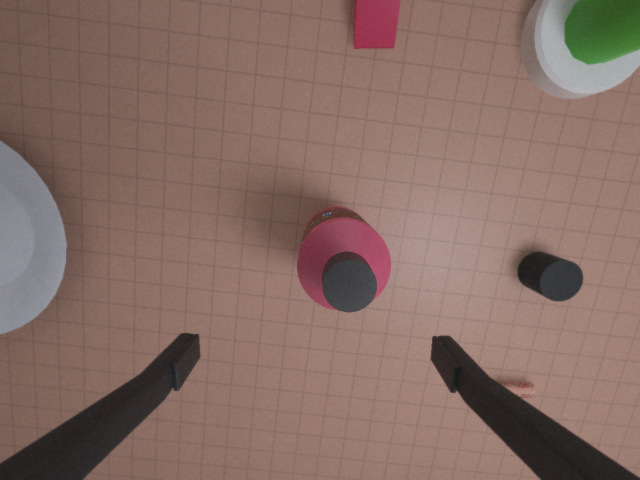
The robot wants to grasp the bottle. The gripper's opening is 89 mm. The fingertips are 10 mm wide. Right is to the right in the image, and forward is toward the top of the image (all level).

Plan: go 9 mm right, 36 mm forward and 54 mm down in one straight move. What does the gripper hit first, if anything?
Nothing
